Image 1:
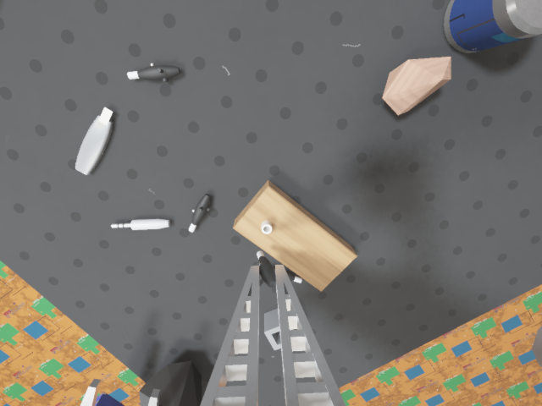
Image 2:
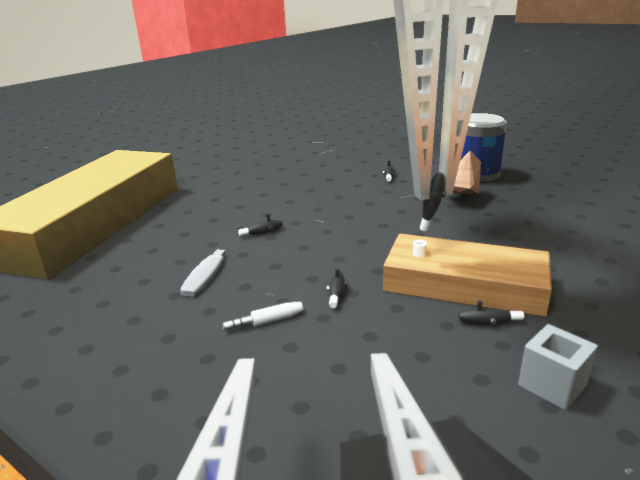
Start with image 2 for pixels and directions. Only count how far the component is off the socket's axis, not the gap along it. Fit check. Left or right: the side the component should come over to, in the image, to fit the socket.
Left

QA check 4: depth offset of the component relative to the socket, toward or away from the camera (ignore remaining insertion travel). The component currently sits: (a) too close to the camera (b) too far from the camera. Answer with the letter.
a

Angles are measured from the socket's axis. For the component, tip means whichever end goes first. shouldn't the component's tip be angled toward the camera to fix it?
no

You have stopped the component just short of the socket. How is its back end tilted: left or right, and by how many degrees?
Right, 12.1°

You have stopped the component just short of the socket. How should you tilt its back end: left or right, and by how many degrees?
Left, 12.1°
